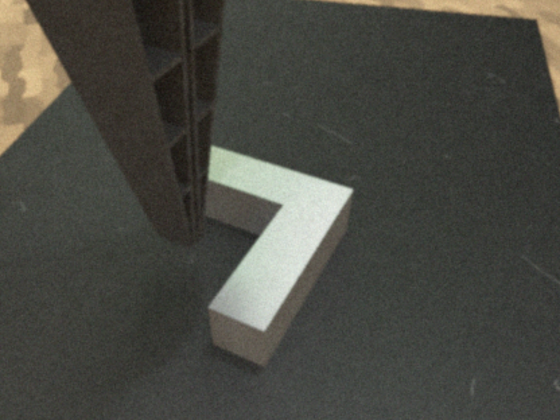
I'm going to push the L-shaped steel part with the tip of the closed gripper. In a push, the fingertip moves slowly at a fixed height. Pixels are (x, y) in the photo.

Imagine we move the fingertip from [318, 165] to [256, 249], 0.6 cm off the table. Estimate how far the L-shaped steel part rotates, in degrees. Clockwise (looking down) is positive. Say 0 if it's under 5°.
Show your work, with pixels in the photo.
In the photo, it goes mostly down.
The center of mass is at [264, 230]. Projected to the push's height, it's at [264, 238].
The push's line passes through the center of mass.
Pushing down, through the center of mass, slides it with almost no turn.
Answer: 0
